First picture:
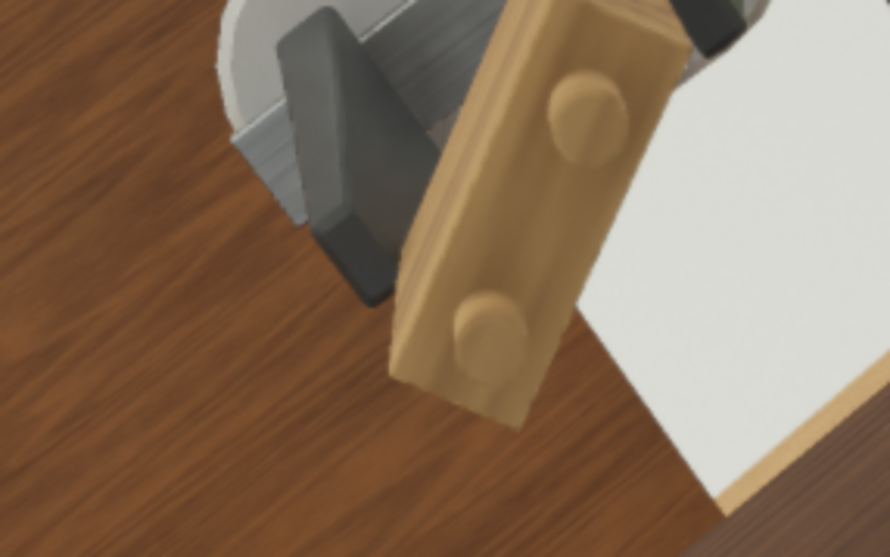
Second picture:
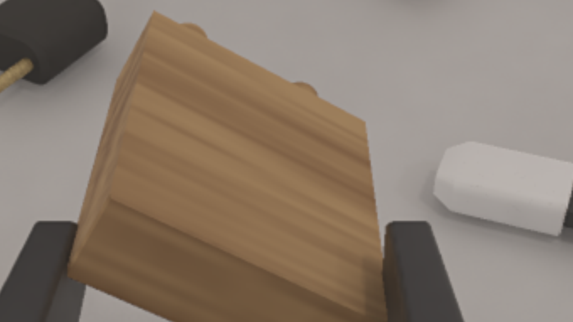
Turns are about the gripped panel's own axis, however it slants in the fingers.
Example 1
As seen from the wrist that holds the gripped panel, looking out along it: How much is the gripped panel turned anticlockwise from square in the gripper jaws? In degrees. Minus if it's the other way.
-30.1
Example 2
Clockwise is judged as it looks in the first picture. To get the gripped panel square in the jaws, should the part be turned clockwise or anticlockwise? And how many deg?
Clockwise, 30.1 degrees
